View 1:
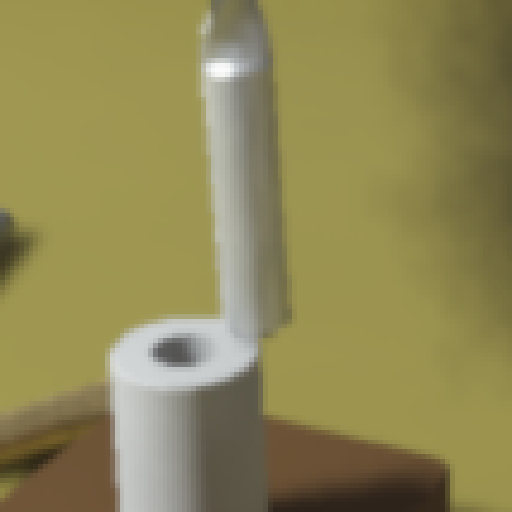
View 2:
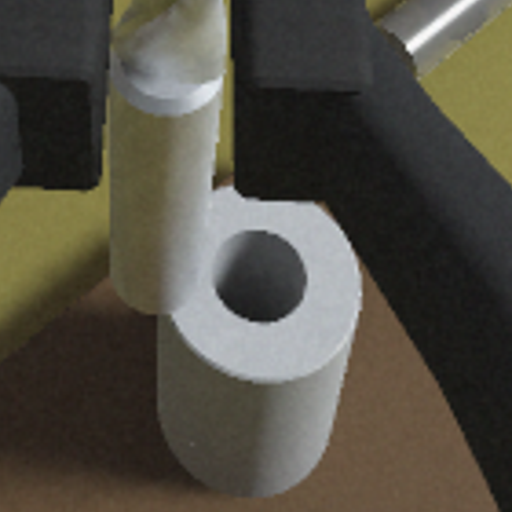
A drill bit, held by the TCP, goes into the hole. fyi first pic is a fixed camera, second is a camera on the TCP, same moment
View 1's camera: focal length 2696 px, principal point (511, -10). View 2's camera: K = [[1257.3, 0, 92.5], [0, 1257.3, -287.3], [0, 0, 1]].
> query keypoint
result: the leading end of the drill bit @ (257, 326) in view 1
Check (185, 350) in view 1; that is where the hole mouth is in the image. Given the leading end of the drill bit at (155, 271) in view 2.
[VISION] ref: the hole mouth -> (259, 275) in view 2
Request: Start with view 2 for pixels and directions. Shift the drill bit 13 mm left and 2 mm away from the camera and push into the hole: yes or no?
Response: No. That move goes the wrong way. Tilt the drill bit's top 2.0° away from the camera, pivoting on its lower end. Shift the drill bit 13 mm right and 2 mm away from the camera. Then guide it straight in.

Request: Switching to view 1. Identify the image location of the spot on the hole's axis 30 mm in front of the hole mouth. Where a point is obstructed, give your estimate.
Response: (176, 186)

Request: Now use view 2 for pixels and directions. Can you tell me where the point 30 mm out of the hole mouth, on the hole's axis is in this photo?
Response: (274, 146)

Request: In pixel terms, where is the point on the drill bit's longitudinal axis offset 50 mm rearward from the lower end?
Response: (167, 48)

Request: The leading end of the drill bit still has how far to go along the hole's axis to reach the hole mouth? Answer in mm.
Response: 2 mm

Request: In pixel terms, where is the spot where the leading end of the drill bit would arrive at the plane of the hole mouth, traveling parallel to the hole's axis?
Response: (155, 276)

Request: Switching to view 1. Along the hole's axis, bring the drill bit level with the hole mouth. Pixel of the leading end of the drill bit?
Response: (258, 335)

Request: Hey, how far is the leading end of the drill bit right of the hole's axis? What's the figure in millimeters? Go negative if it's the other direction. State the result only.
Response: +12

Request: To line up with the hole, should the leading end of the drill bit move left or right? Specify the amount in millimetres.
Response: left, 12 mm

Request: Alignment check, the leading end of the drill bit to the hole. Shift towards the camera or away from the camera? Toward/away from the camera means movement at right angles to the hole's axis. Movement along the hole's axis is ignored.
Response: towards
